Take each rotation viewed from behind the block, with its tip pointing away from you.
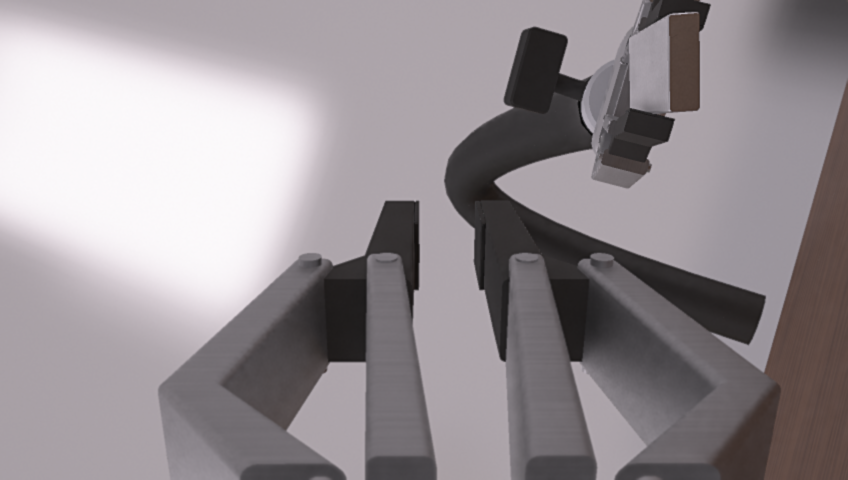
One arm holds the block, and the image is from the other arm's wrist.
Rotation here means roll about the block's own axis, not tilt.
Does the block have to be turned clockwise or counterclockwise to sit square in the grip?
counterclockwise
